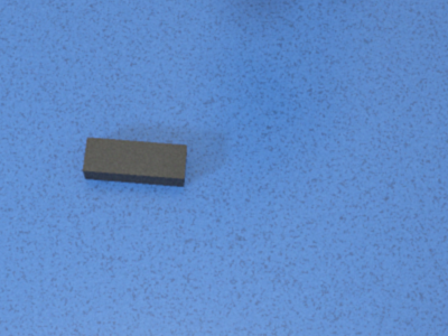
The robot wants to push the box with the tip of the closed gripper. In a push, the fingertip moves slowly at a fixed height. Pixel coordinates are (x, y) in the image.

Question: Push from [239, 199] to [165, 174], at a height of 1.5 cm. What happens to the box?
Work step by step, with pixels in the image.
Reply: In the image, it goes mostly left.
The center of mass is at [135, 162].
The push's line passes through the center of mass.
Pushing left, through the center of mass, slides it with almost no turn.
Answer: It slides along with almost no turn.
